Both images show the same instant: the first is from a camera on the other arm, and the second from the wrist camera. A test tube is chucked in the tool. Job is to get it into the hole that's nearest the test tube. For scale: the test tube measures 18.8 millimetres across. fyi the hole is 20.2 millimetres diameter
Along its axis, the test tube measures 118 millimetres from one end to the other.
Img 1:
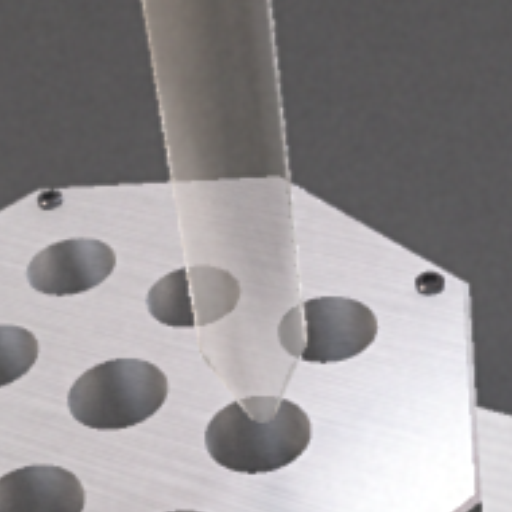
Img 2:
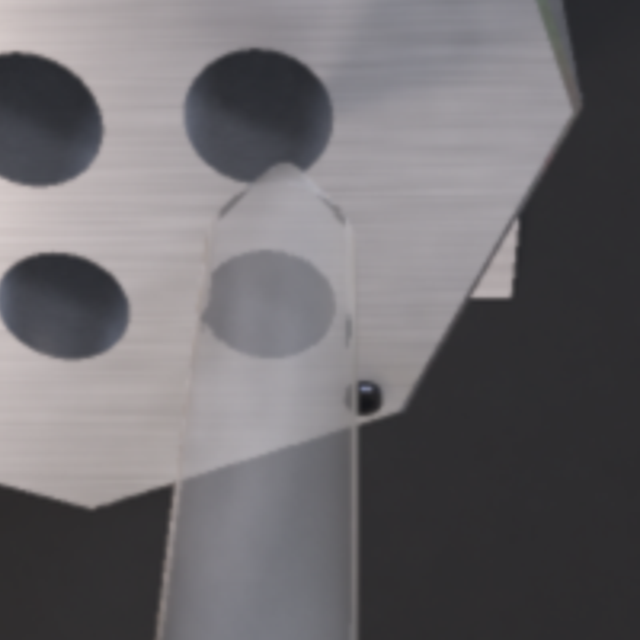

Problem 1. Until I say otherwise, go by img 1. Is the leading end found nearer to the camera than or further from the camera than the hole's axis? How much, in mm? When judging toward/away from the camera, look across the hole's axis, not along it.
4.6 mm nearer
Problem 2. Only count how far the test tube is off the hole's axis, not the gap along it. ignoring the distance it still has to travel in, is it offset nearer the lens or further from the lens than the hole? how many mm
nearer the lens, 4.6 mm
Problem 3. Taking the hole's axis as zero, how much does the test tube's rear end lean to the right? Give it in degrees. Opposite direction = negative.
1
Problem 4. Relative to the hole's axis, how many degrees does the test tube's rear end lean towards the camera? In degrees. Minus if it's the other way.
-2
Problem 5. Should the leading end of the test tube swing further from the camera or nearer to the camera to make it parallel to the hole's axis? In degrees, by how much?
2° further
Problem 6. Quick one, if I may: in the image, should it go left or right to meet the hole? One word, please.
left
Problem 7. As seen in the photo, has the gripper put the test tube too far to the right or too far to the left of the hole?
It has put it too far to the right.
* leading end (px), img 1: [262, 413]
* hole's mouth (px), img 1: [257, 433]
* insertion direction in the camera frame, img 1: [0.15, 0.78, 0.60]
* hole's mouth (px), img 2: [258, 119]
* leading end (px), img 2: [285, 179]
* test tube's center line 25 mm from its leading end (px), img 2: [278, 290]
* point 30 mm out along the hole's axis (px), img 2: [248, 253]
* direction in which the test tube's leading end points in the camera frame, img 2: [0.02, -0.73, 0.68]
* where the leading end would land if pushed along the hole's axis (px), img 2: [287, 139]
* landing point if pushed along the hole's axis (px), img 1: [268, 450]
